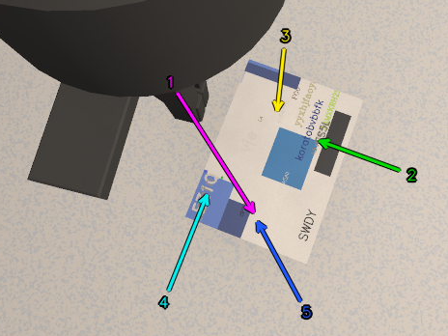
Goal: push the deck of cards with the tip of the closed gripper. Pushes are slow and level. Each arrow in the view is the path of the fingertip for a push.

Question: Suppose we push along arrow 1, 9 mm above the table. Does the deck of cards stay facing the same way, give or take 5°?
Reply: No
